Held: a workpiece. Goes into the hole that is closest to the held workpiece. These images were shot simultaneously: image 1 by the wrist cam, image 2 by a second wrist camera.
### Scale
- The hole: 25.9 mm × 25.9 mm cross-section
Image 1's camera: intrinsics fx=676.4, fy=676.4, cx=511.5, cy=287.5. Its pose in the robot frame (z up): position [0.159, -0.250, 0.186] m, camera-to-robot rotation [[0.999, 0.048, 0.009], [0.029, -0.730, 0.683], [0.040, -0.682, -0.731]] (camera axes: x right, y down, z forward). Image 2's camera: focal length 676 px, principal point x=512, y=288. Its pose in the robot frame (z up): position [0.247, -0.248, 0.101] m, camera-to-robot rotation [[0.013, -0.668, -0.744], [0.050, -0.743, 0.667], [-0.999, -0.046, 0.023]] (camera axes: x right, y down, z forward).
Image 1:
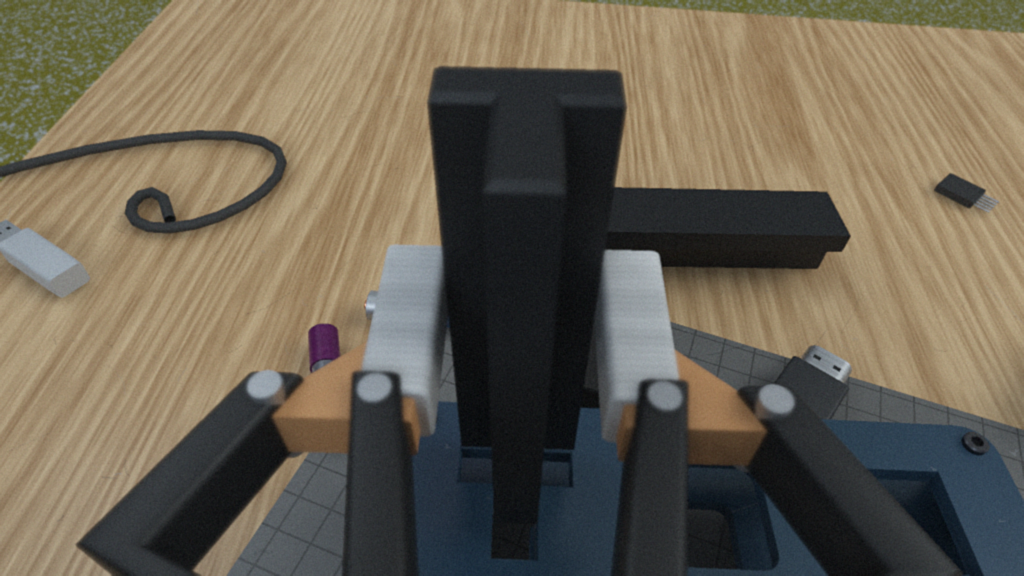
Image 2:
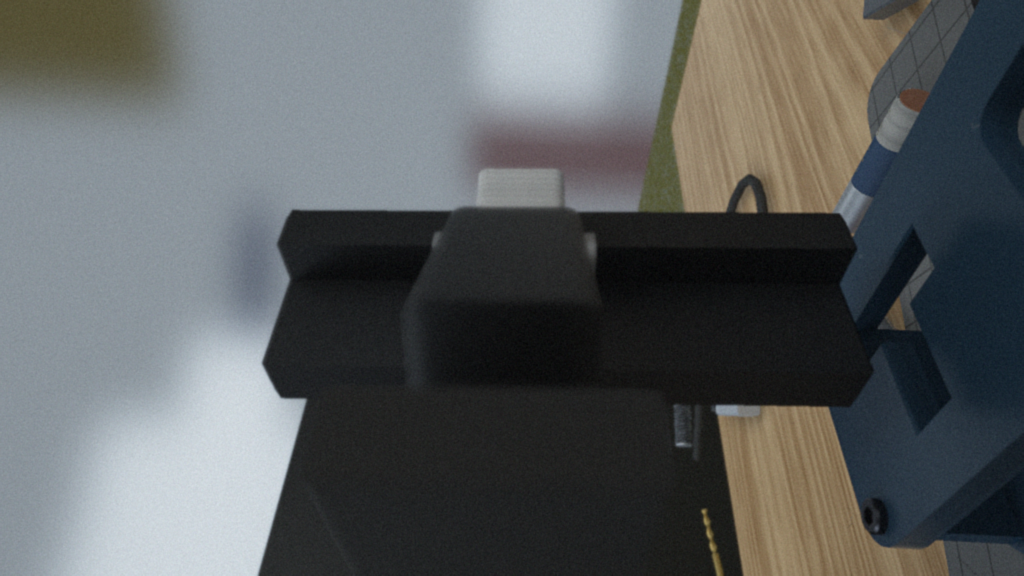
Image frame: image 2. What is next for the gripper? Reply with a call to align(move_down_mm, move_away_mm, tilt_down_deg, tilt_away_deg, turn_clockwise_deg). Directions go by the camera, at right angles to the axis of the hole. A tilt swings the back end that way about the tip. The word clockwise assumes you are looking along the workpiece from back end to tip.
align(2.6, -2.1, -2, -1, 0)

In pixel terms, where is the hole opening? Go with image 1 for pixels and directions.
x=514, y=500

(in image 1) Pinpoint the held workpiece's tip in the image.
x=517, y=469

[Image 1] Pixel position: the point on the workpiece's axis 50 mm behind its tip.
x=520, y=327

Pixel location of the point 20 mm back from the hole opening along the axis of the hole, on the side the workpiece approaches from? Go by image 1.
x=518, y=456

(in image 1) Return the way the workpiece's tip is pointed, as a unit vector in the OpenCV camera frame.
[-0.01, 0.67, 0.74]

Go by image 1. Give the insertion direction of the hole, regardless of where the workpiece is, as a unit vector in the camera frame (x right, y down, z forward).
[-0.04, 0.68, 0.73]

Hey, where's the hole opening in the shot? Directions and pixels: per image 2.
x=902, y=343

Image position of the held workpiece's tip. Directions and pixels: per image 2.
x=842, y=324

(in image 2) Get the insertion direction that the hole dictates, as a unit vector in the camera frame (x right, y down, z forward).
[1.00, 0.05, -0.02]

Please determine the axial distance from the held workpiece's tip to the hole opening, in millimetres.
8.4 mm

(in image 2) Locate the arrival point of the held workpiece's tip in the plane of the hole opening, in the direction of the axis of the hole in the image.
x=895, y=327

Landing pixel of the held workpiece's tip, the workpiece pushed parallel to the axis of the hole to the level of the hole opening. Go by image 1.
x=515, y=487
